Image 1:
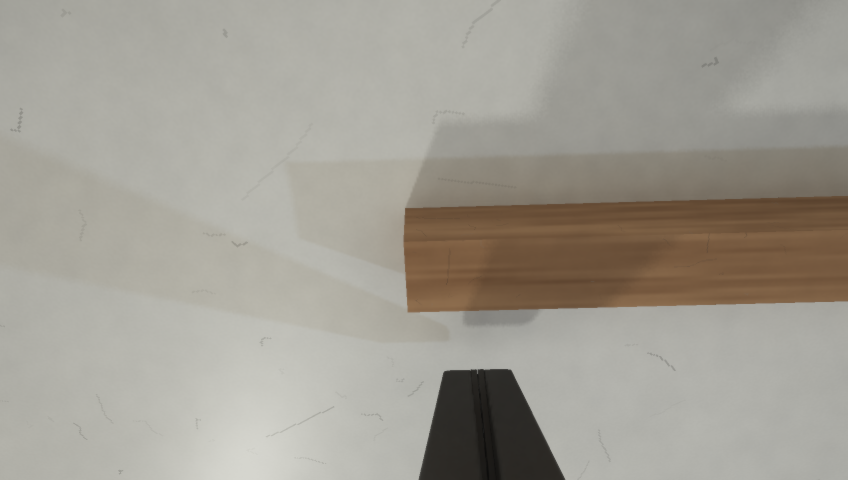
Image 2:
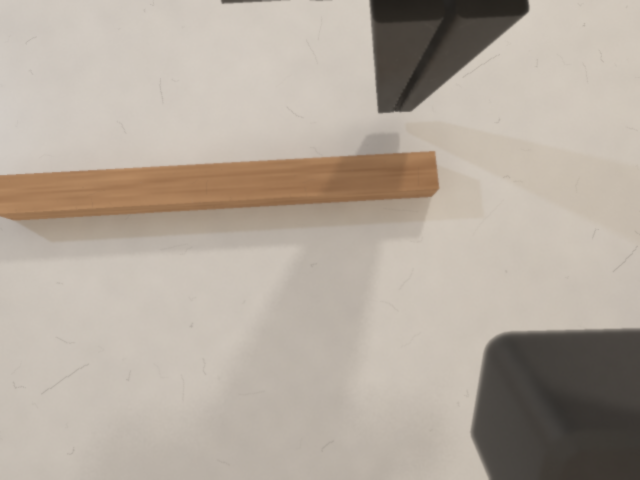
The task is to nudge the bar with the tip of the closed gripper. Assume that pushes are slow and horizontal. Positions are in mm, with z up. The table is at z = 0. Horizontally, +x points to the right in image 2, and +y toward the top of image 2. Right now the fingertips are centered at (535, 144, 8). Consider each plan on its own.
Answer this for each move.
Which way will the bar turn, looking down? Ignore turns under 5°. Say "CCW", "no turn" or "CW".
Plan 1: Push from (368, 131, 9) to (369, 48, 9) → CCW
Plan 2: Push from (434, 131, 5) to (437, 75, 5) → CCW
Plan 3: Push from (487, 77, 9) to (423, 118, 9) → no turn
